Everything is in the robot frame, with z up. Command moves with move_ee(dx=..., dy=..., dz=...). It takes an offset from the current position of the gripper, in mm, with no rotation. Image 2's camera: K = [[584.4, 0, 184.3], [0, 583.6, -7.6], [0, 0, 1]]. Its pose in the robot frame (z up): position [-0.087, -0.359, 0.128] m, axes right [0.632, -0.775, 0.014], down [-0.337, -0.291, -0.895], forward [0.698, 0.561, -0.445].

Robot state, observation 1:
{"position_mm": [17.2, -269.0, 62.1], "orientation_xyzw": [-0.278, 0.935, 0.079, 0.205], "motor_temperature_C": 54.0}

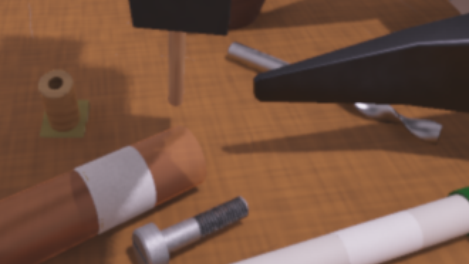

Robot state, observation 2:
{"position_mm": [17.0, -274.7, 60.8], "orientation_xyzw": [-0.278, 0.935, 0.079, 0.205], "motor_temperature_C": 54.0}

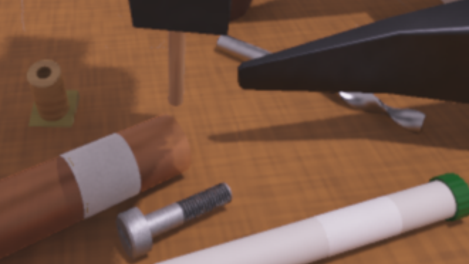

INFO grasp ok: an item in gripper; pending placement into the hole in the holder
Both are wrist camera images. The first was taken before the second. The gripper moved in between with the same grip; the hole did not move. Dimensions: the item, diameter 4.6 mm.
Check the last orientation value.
[-0.278, 0.935, 0.079, 0.205]
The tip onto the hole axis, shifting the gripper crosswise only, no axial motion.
move_ee(dx=-18.2, dy=39.5, dz=4.0)
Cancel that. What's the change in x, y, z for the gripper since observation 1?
[-0.2, -5.7, -1.3]
